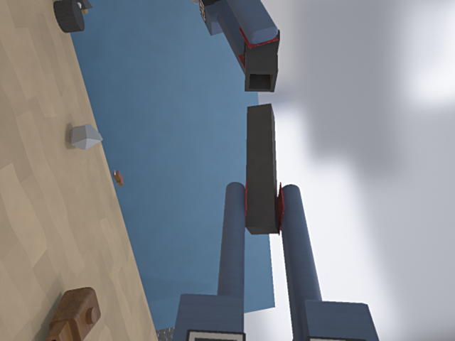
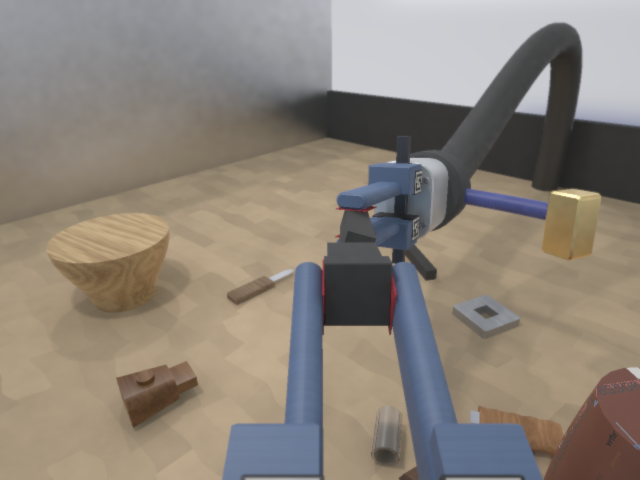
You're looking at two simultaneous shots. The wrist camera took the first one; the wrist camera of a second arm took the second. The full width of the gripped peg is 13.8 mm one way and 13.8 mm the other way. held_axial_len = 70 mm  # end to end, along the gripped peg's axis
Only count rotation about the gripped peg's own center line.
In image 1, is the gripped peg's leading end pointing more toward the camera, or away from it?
Away
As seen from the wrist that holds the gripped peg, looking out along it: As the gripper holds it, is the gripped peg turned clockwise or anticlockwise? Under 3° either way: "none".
Anticlockwise
